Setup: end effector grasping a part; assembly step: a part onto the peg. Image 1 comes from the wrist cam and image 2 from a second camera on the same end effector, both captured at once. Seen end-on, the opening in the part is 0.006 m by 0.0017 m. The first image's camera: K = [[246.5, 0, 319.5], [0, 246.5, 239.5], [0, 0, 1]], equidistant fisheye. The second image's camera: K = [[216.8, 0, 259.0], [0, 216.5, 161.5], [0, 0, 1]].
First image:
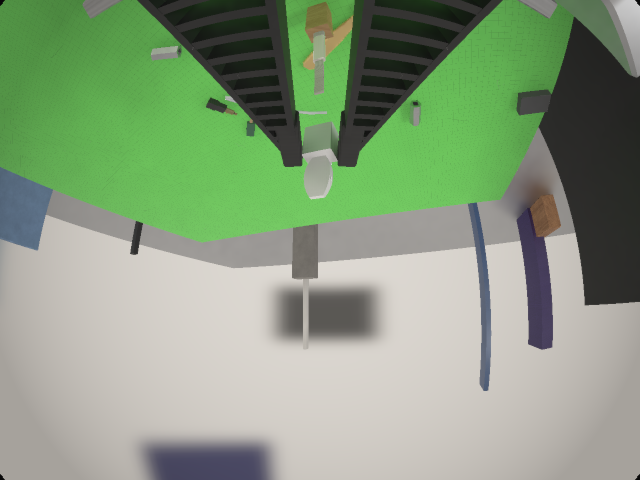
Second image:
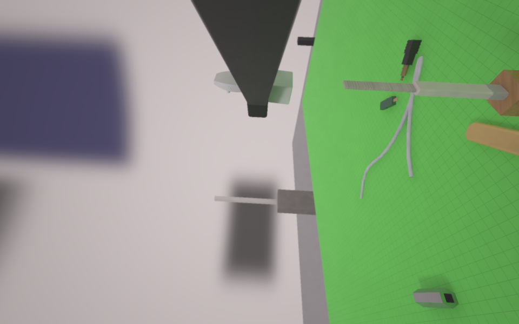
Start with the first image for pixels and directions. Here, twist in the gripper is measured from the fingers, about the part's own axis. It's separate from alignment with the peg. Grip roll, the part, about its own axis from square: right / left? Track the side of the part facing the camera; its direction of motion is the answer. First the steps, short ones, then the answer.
Across its leading end, its midline runs from (308, 133) to (335, 127)
Square in the fingers, that would run from (307, 130) to (336, 131)
So it's rolled about 22° left
Answer: left
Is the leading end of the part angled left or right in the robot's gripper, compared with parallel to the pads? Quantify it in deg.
right, 3 degrees
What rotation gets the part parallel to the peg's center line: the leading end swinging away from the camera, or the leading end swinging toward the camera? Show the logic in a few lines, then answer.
If it were straight, the part would be seen about 49° from end-on
It's seen about 47° from end-on
Its rear end leans 49 - 47 = 2° toward the camera, so its leading end points away from the camera
Answer: toward
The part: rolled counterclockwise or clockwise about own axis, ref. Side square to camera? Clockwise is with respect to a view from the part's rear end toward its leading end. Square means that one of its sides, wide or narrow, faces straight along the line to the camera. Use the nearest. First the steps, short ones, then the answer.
Across its leading end, its midline runs from (308, 133) to (335, 127)
Square to the camera, that would run from (307, 129) to (336, 131)
So it's rolled about 24° counterclockwise
Answer: counterclockwise
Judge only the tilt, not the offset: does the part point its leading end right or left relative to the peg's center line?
right
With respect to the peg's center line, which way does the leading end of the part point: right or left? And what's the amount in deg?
right, 3 degrees
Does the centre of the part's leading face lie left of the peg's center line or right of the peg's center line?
right
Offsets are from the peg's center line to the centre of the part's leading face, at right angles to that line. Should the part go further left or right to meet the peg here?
left
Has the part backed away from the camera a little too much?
Yes
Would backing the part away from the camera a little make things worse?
Yes
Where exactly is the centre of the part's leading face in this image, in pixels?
(321, 130)
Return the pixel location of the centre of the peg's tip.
(319, 93)
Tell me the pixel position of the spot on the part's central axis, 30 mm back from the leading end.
(318, 179)
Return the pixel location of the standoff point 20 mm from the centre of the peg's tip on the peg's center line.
(319, 117)
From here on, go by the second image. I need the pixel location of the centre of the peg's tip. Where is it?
(343, 84)
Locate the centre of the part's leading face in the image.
(290, 88)
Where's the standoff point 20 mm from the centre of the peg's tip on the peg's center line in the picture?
(303, 82)
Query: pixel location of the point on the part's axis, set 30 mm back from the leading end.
(232, 81)
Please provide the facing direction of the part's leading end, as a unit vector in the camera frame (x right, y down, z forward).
[0.99, 0.12, 0.01]
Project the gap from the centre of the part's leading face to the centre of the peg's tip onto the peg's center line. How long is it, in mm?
26.0 mm
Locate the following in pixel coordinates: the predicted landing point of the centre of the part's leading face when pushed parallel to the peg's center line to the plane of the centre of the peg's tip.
(341, 90)
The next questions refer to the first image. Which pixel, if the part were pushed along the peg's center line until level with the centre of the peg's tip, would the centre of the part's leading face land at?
(321, 97)
